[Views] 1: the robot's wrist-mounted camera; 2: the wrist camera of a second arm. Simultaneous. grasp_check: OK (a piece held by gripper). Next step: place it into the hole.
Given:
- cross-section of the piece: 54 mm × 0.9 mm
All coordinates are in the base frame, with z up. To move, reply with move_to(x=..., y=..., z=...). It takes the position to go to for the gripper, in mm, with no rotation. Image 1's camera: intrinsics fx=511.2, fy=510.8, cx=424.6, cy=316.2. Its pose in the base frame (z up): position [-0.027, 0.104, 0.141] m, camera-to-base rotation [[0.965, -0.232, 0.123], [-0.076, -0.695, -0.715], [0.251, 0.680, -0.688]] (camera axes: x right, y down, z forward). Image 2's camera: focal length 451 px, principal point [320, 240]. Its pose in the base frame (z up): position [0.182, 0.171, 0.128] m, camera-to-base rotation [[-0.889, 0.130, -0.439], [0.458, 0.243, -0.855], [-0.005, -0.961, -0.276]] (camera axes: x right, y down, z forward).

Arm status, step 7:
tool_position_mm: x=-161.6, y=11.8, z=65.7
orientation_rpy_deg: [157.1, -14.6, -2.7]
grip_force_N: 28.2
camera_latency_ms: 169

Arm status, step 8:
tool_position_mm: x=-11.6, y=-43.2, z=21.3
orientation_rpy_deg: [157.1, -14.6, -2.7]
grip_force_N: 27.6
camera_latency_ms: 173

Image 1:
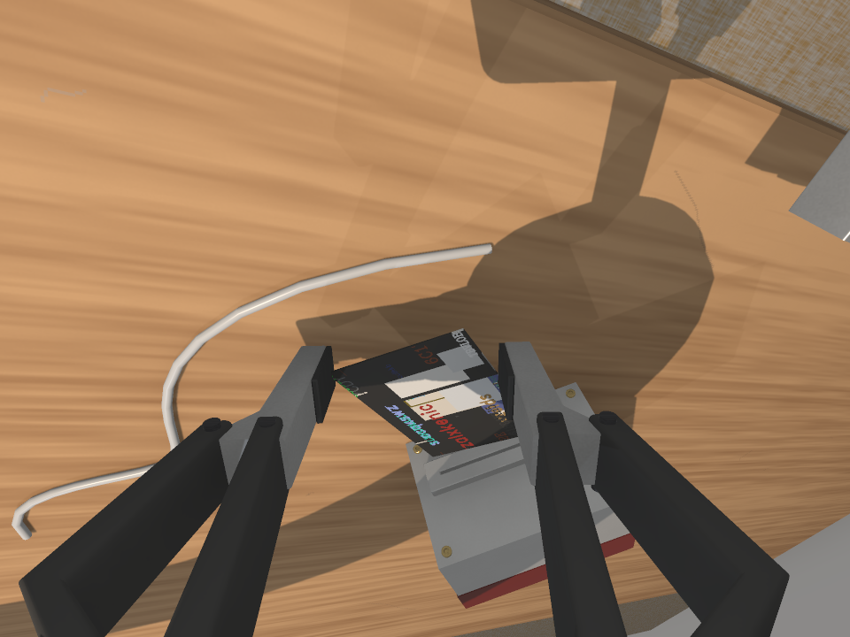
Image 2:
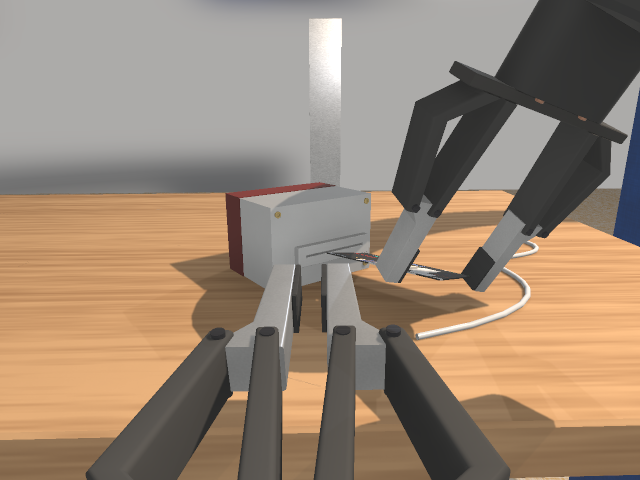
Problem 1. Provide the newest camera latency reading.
173 ms

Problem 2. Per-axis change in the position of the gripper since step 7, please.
x=150.0, y=-55.0, z=-44.4

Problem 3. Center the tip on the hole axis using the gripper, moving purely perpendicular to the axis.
move_to(x=-9.0, y=-42.8, z=21.4)
